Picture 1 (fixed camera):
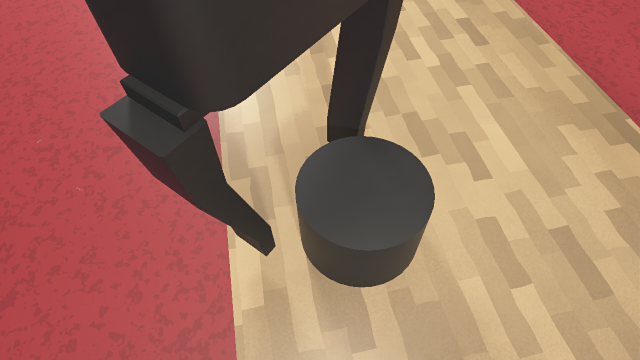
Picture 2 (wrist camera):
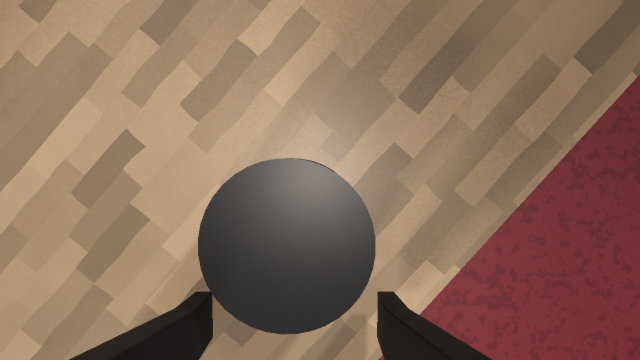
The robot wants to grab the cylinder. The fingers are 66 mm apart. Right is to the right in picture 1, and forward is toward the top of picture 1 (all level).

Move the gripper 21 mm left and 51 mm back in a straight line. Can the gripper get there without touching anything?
No
